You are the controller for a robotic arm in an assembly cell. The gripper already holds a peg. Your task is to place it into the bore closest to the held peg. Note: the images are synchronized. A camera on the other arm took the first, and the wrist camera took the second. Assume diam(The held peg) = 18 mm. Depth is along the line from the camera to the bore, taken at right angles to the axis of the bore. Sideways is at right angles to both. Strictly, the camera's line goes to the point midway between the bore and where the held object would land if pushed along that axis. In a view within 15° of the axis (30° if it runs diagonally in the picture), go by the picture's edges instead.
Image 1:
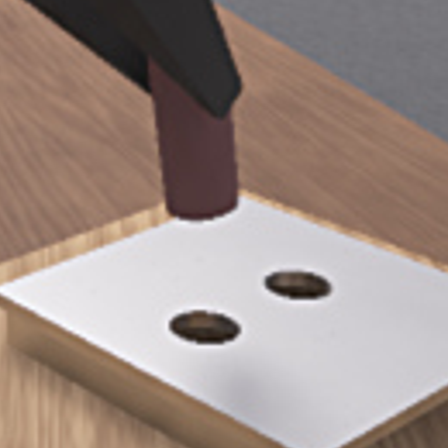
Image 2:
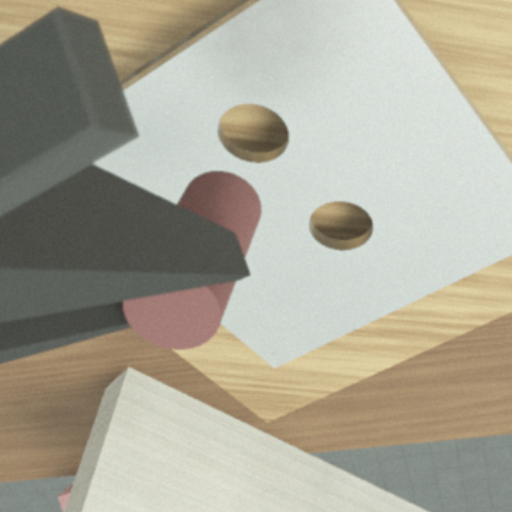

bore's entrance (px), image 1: (204, 327)
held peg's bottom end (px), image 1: (202, 204)
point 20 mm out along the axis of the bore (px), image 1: (211, 258)
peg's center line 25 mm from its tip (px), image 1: (192, 109)
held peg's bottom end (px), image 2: (222, 205)
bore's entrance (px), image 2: (253, 134)
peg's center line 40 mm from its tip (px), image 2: (176, 302)
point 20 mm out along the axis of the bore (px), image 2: (242, 179)
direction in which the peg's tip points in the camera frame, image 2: [-0.01, -0.51, 0.86]
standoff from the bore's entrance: 35.7 mm
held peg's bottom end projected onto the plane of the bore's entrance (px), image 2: (244, 121)
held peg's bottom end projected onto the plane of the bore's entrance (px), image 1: (191, 331)

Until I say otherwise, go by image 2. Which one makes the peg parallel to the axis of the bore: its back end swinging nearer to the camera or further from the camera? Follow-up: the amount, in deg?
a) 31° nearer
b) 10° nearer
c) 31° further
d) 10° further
d

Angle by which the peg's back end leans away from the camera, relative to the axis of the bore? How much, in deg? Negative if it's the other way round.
-10

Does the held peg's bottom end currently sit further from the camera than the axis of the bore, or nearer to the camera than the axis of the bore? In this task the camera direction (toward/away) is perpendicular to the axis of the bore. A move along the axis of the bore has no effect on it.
nearer

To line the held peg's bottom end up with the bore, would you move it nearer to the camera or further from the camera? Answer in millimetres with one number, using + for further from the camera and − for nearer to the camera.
3.3

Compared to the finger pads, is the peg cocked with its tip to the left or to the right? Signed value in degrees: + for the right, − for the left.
-4

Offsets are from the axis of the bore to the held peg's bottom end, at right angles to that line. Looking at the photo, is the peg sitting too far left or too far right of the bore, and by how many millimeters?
Too far left, 3.0 mm

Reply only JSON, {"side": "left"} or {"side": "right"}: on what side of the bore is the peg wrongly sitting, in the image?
{"side": "left"}

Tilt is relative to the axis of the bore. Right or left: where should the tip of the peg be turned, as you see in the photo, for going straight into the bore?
left

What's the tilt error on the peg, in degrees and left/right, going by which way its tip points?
5° right
